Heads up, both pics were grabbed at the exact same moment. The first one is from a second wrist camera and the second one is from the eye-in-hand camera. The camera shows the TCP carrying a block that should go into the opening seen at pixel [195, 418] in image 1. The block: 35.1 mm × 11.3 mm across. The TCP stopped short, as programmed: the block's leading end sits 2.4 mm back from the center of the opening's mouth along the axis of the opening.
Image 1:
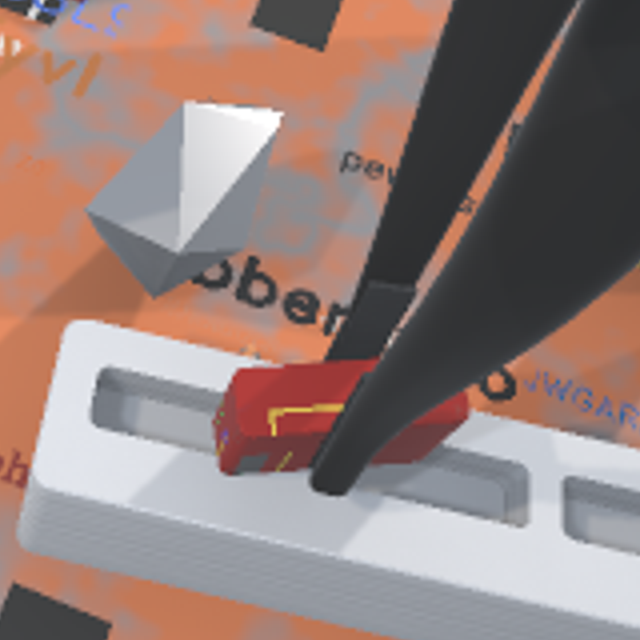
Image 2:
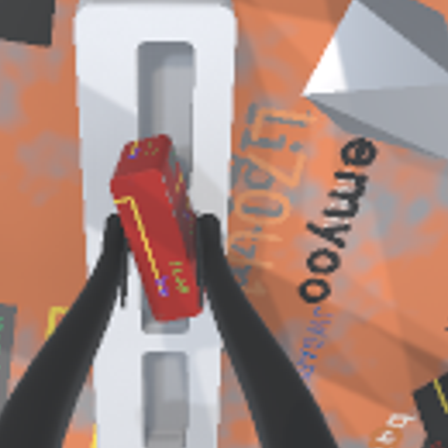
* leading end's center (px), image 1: (317, 438)
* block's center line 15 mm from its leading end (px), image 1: (341, 406)
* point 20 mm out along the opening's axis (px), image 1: (226, 364)
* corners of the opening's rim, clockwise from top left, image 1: (99, 363), (300, 411), (293, 474), (86, 425)
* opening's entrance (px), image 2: (165, 120)
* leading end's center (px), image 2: (167, 208)
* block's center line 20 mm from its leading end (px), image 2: (158, 249)
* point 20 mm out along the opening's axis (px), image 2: (165, 162)
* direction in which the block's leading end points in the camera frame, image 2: [0.08, -0.44, 0.89]
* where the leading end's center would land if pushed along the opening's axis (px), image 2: (167, 202)
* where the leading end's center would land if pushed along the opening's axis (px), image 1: (312, 443)
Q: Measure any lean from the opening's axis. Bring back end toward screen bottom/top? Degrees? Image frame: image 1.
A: Toward screen top, 4°
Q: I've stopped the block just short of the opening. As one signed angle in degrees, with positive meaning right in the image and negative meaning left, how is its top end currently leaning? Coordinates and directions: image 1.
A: -6°
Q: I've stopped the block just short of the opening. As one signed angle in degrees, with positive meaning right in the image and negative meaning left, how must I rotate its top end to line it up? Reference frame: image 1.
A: 6°
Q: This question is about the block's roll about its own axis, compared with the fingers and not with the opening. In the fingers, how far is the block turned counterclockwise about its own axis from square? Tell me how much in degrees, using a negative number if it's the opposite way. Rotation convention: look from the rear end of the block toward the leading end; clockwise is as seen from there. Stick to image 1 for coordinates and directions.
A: 16
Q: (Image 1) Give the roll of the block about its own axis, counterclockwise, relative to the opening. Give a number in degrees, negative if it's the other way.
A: 16
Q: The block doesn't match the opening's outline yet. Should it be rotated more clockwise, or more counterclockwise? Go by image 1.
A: It should be rotated more clockwise.
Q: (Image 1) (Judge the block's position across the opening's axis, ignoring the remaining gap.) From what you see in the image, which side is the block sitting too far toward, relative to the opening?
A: The right
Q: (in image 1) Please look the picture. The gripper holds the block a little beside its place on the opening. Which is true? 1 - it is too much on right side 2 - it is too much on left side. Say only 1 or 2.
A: 1
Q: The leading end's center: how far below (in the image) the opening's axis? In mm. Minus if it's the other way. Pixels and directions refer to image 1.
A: 3.8
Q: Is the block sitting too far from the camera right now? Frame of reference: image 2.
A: Yes
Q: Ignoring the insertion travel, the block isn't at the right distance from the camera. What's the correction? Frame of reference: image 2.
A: Bring it closer to the camera.
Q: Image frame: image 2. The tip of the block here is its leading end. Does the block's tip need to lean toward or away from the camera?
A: It needs to lean toward the camera.
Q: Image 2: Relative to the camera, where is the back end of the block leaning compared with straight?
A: Toward the camera
